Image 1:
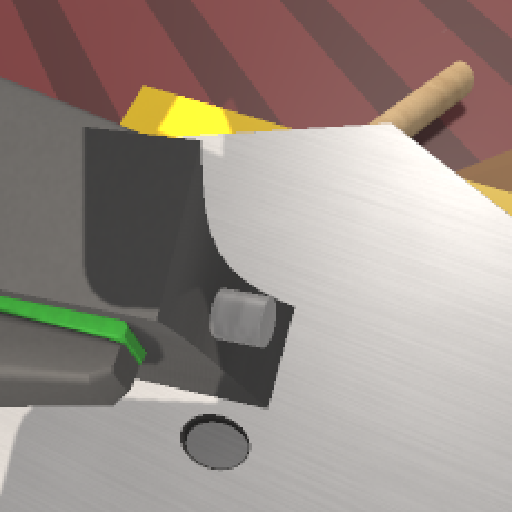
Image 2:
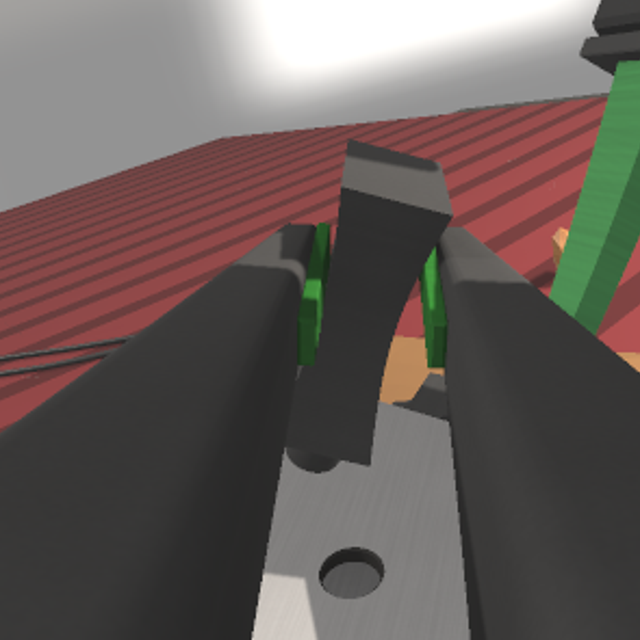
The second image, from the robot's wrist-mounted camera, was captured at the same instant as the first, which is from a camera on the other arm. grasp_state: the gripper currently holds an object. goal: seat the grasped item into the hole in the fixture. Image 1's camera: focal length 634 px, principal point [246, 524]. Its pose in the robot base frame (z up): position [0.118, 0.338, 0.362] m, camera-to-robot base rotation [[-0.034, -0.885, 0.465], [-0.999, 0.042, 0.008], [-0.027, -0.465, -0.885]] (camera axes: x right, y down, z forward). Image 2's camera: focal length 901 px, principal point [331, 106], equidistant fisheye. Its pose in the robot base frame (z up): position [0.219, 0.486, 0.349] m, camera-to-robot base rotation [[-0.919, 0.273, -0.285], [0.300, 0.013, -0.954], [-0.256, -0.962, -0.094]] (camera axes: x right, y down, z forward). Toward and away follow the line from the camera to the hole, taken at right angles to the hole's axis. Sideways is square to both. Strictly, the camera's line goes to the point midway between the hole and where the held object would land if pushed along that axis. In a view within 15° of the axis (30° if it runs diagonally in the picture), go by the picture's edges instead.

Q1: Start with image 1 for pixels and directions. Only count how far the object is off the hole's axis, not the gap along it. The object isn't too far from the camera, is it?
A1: Yes, it is.

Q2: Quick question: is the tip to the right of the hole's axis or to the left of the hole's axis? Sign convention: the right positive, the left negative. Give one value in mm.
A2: 7.4

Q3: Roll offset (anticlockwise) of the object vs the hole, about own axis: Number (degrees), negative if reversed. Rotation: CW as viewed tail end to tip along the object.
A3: 9

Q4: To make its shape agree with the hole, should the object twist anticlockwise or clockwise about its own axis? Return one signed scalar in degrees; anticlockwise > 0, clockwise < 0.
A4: -9

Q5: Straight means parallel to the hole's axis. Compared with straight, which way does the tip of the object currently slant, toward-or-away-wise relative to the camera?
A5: Away from the camera

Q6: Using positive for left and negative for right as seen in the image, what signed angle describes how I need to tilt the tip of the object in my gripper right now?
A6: 11°

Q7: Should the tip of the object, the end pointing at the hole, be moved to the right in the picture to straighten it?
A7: No
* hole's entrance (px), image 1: [214, 441]
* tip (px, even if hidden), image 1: [214, 355]
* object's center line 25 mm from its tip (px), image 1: [157, 307]
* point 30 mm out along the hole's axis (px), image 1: [177, 378]
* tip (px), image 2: [312, 450]
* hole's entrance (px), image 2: [351, 572]
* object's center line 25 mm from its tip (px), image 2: [349, 328]
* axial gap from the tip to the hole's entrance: 25.2 mm
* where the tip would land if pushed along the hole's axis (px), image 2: [311, 561]
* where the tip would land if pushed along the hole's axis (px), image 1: [238, 412]
